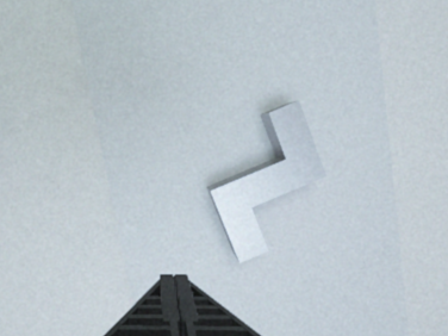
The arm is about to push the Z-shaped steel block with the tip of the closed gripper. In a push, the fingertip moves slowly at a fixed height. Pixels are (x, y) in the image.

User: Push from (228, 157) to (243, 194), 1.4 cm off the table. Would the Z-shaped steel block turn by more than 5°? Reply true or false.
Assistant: true

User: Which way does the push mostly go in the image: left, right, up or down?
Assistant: down
